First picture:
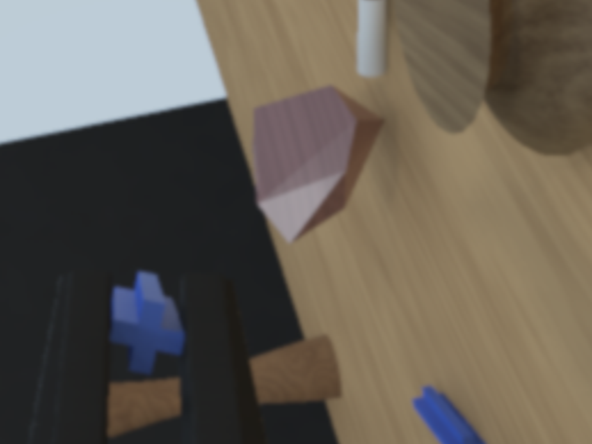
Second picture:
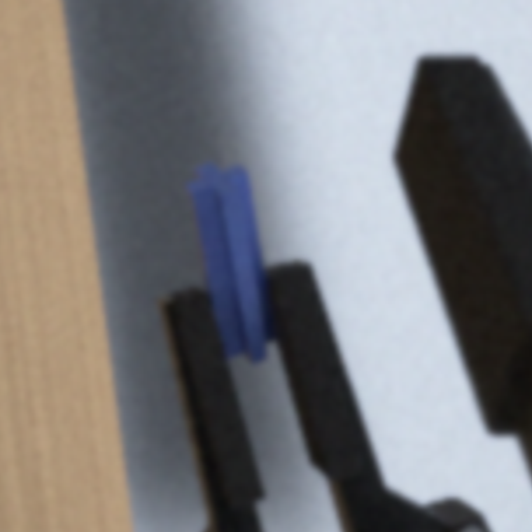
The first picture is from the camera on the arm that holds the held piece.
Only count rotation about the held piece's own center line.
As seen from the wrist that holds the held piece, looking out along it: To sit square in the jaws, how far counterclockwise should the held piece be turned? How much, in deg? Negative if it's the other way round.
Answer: 10

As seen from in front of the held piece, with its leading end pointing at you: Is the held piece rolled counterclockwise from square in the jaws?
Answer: Yes

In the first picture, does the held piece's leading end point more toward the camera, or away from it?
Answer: Away
